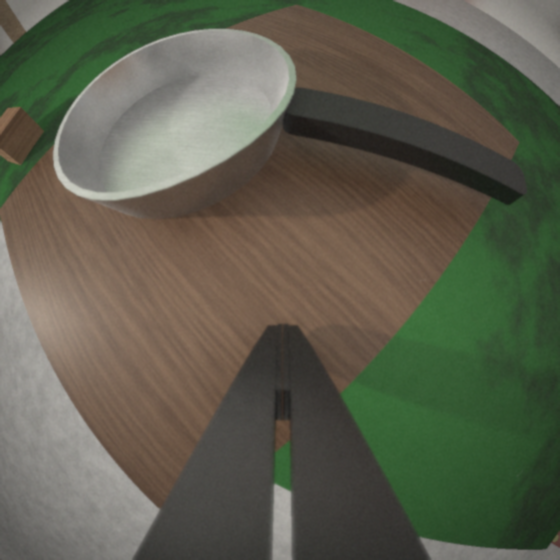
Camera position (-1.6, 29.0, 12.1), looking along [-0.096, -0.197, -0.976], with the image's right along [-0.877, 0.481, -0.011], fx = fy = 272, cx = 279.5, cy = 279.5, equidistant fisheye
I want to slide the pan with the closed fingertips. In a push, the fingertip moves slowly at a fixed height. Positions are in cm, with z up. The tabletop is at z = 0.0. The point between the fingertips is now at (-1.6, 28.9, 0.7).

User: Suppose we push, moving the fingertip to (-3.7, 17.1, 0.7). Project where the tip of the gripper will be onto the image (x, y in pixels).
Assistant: (214, 129)

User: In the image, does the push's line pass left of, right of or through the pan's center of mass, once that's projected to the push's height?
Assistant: Right of it

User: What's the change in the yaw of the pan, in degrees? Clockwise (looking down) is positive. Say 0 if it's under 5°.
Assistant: -8

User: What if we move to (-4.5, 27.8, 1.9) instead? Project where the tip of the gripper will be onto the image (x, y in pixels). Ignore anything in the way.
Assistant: (332, 276)

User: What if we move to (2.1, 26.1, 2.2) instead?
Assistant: (163, 318)

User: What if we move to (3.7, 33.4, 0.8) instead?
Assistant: (225, 478)
